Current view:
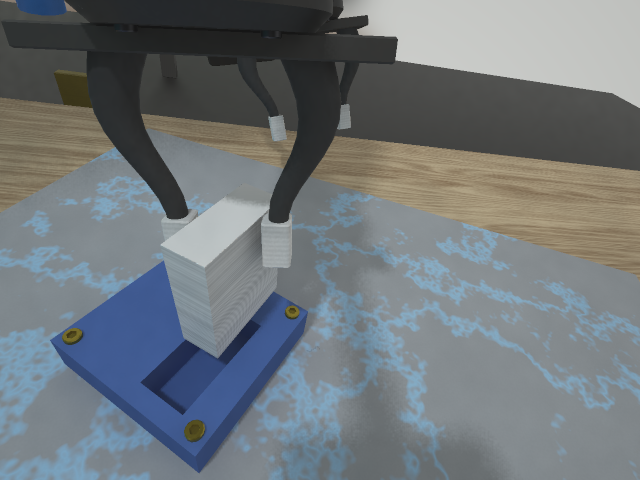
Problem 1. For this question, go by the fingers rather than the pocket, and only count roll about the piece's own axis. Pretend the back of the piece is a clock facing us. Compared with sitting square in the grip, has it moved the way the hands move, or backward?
It has moved the way the hands move, 26.7°.
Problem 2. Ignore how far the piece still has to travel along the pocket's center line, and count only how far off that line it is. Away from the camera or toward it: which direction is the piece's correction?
Toward the camera.
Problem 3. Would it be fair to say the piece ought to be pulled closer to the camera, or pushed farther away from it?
pulled
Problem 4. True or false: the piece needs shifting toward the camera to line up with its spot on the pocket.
True
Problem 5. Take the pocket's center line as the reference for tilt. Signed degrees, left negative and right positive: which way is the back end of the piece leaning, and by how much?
-2.2°
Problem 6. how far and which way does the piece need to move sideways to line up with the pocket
11.8 mm left
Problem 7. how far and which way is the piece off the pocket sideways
11.8 mm right
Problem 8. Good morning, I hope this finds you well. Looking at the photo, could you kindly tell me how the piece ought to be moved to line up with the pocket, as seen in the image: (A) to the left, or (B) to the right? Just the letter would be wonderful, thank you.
A
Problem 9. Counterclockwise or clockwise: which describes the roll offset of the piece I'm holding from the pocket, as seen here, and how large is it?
Counterclockwise, 2.6°.
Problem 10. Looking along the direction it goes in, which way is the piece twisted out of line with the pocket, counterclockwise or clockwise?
It's twisted 2.6° counterclockwise out of line.
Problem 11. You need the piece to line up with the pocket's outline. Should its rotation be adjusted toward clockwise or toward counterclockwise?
It should be adjusted toward clockwise.
